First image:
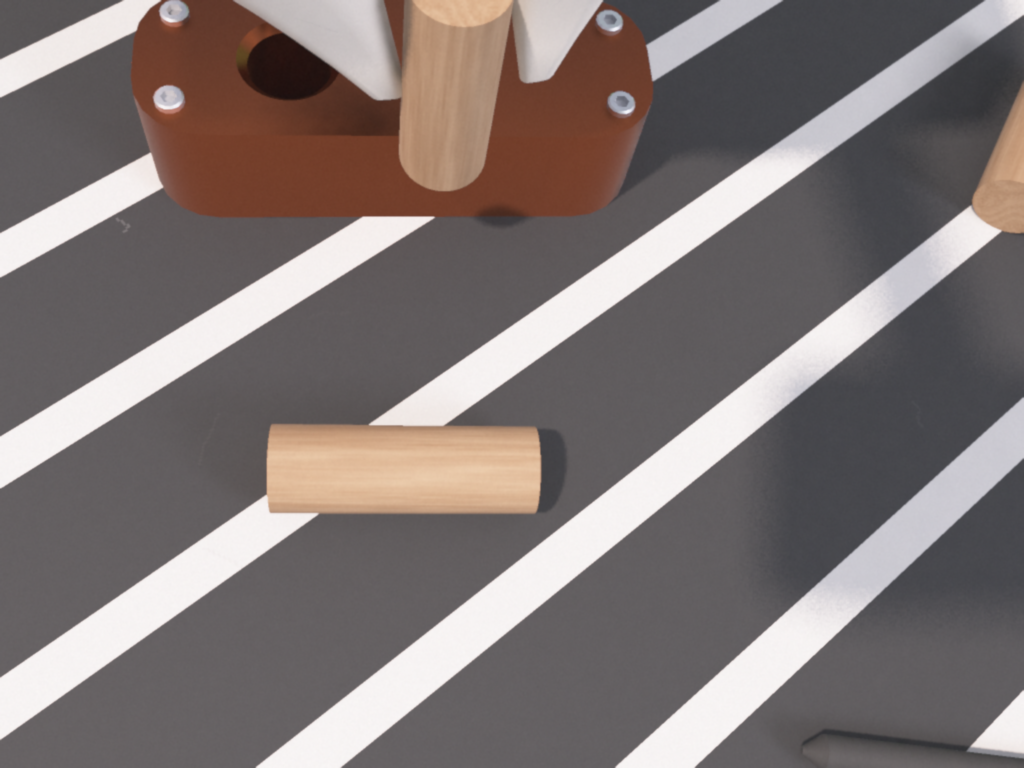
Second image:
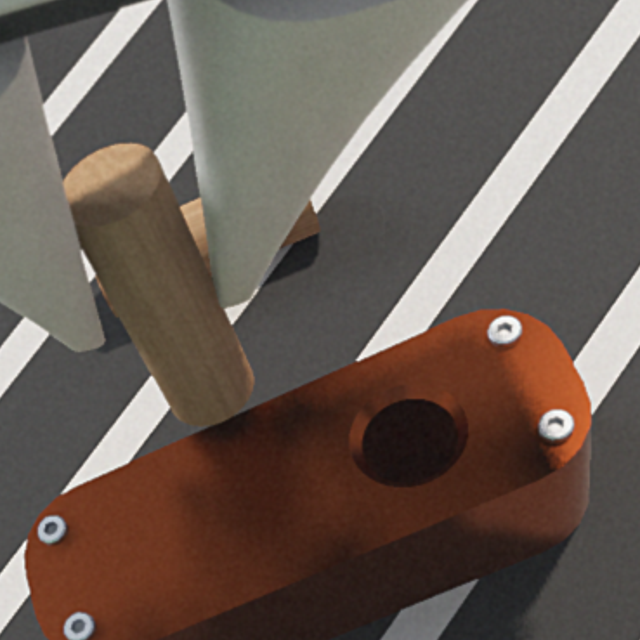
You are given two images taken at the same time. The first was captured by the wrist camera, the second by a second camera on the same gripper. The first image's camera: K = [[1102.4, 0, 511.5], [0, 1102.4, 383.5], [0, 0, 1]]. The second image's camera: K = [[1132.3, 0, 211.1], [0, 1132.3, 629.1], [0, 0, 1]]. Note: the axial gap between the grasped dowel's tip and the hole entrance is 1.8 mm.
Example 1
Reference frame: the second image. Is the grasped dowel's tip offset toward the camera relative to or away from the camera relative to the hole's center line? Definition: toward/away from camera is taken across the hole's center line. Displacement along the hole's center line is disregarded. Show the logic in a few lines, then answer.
The second image: tip at (210, 389), hole at (407, 434)
The first image: tip at (442, 152), hole at (289, 58)
Let g be the gap along the axis, d the offset away from the second image's camera, and s the offset to the right in the second image
s ≈ -21.2 mm
In the second image it looks 12.9 mm out along the axis: 0.52 g + 0.84 d + 0.12 s = 12.9
In the first image it looks -13.3 mm out along the axis: 0.65 g - 0.75 d + 0.08 s = -13.3
Solving: g = 2.0 mm, d = 17.2 mm
So: away

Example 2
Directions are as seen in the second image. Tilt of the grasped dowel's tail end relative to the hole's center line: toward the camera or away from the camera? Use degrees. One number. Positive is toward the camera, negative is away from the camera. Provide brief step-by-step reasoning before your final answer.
If it were straight, the grasped dowel would be seen about 37° from end-on
It's seen about 43° from end-on
Its tail end leans 43 - 37 = 6° away from the camera, so its tip points toward the camera
So: -6

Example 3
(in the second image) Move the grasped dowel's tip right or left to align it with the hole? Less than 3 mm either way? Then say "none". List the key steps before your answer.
Tip at (210, 389), hole at (407, 434)
Gap along the axis ≈ 1.8 mm
Pushed straight in, it lands at (214, 396)
Its miss has a component of 165.1 px left
Scale that way ≈ 7.79 px/mm
Offset = 165.1 / 7.79 = 21.2 mm
So: right

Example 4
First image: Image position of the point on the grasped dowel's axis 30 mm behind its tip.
(457, 12)

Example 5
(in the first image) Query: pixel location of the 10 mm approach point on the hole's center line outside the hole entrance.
(283, 8)

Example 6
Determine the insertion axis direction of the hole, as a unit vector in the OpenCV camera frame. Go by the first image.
[-0.11, 0.41, 0.90]

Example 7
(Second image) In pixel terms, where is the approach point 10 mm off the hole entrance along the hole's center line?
(396, 391)

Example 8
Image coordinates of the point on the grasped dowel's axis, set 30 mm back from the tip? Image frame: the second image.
(127, 222)

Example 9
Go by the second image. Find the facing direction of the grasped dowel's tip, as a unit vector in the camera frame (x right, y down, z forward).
[0.31, 0.44, 0.85]

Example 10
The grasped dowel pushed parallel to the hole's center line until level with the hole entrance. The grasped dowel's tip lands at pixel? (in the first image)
(441, 160)
